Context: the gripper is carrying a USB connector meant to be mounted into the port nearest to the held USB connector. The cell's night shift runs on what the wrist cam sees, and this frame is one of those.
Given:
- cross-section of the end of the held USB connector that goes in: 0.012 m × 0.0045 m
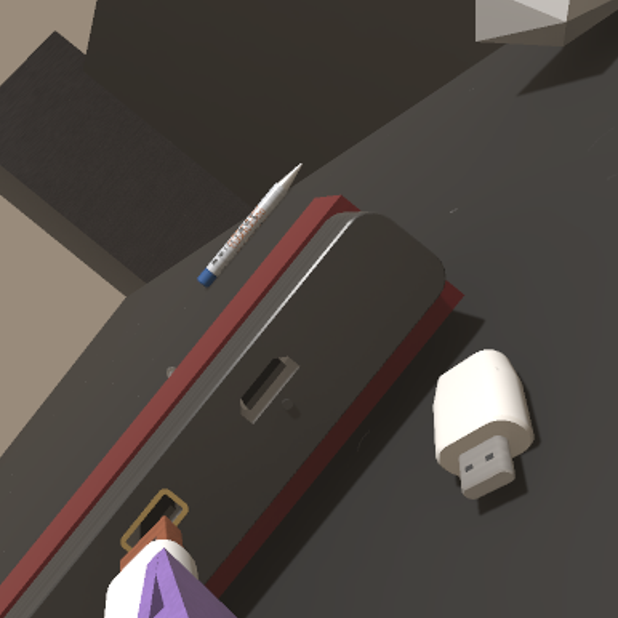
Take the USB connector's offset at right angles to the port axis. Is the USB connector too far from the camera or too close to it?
Too far from the camera, by 1 mm.

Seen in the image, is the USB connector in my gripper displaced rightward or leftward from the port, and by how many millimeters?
Leftward, 1 mm

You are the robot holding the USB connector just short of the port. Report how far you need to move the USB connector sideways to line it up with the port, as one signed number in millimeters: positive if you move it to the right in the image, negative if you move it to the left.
+1 mm

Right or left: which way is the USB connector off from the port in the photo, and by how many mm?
Left, 1 mm

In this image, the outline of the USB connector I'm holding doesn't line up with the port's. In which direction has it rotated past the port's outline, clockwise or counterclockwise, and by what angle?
Clockwise, 5°.
